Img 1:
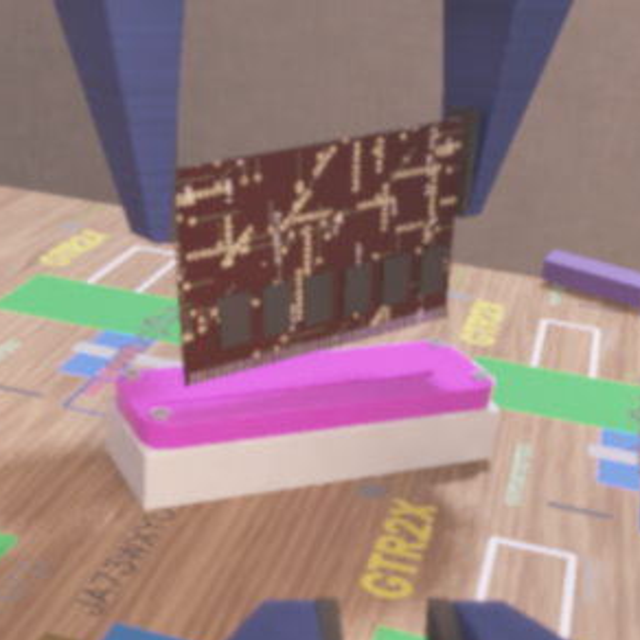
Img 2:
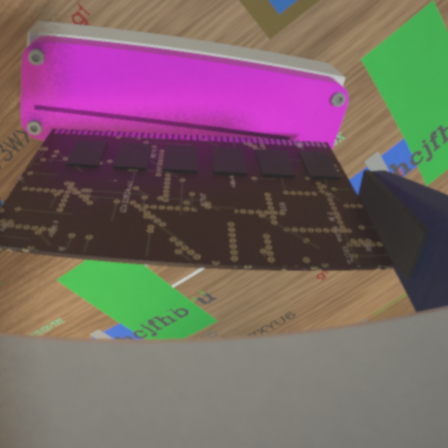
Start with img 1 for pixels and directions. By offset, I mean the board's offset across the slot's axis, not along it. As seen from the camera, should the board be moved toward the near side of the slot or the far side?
near
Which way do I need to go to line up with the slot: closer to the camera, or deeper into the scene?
Closer to the camera.
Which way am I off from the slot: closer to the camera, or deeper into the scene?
Deeper into the scene.
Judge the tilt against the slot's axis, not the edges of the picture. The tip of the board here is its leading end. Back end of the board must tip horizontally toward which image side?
Right
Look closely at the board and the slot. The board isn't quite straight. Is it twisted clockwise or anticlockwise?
anticlockwise
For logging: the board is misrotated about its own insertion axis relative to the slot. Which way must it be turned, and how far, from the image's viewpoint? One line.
clockwise 7 degrees
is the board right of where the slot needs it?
yes
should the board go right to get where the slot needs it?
no
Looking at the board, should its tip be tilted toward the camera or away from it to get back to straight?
toward
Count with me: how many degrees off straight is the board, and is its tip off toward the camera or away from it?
2 degrees, away from the camera.
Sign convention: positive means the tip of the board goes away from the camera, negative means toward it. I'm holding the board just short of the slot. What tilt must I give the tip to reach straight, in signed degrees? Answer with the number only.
-2
